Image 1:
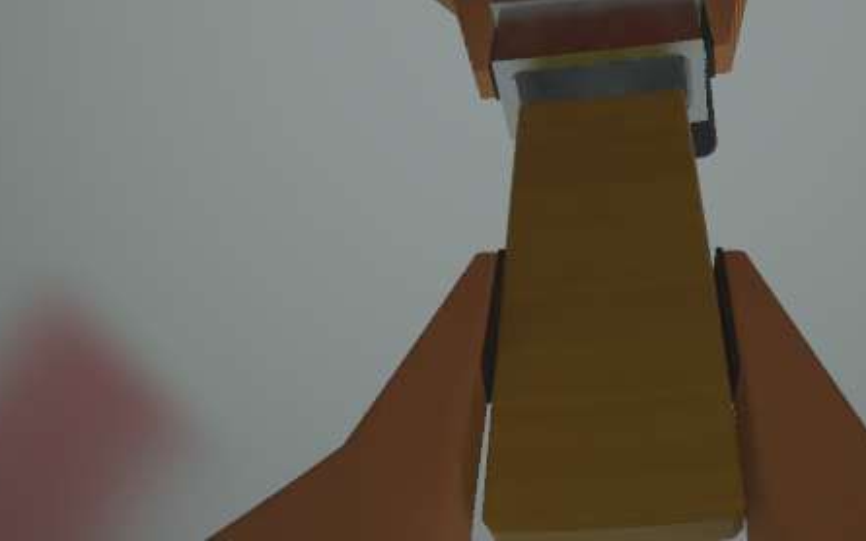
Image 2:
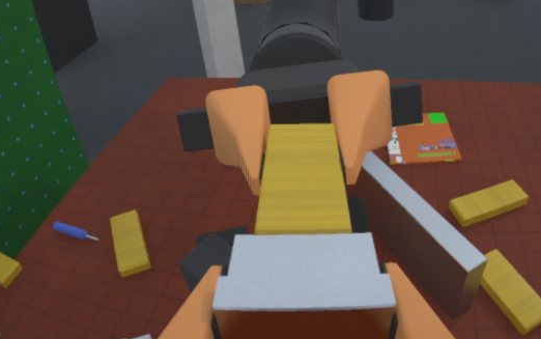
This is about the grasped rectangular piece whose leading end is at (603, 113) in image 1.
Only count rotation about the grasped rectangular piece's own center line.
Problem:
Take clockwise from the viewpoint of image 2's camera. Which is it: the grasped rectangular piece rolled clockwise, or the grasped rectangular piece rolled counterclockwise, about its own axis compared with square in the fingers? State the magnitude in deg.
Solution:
6.0° clockwise
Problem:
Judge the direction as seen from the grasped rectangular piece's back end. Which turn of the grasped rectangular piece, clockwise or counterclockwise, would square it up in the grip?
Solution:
clockwise
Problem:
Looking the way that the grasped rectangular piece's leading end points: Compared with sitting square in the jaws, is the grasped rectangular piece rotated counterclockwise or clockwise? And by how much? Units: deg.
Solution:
6.0° counterclockwise
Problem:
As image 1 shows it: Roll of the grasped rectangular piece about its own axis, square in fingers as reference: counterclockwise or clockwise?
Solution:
counterclockwise
